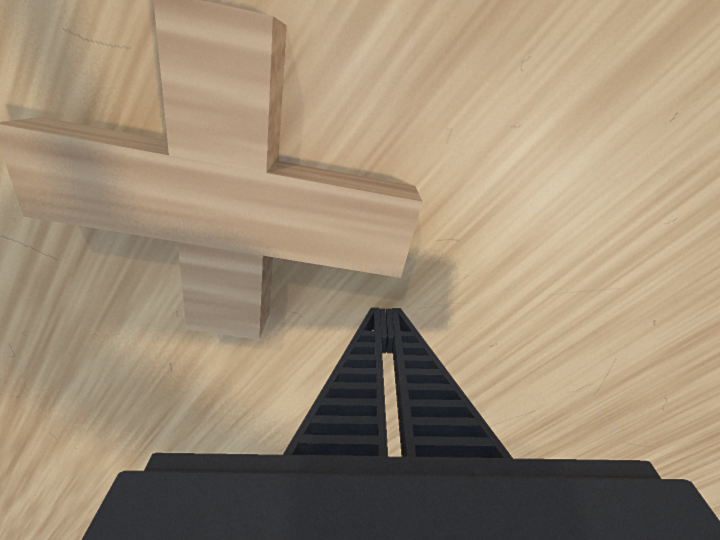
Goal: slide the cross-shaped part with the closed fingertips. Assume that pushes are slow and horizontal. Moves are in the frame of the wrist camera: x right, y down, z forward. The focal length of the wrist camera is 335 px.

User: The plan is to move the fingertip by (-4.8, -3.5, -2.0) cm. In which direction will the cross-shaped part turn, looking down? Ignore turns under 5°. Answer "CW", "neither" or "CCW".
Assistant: neither

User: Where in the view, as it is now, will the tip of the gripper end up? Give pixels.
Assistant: (250, 221)

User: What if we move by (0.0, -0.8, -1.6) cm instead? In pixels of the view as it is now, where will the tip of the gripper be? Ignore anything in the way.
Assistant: (388, 301)

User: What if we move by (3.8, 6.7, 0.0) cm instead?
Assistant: (478, 482)

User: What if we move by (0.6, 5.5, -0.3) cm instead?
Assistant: (399, 455)
